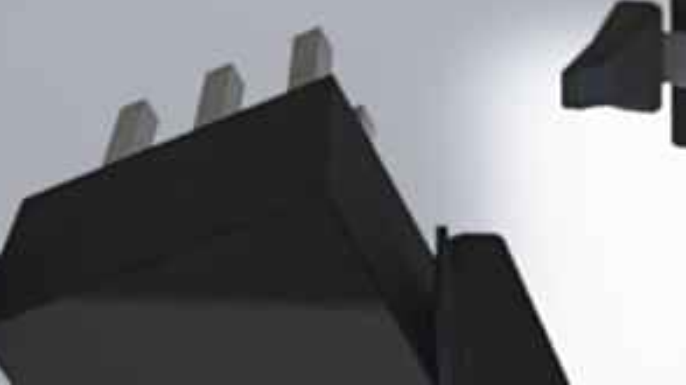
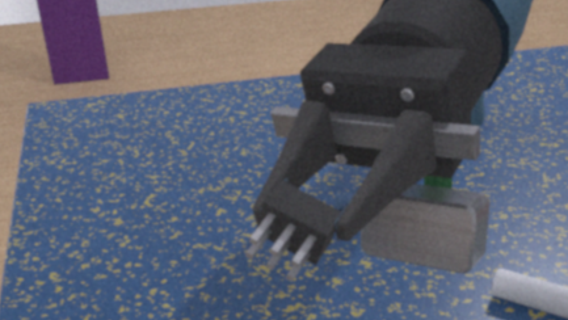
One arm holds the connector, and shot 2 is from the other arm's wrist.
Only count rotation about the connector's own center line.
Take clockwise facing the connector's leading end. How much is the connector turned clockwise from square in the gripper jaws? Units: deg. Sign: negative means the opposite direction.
26
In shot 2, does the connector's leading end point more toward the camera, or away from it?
Toward
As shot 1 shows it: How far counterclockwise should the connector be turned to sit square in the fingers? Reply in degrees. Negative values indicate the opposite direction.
-26
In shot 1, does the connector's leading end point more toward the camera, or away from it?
Away
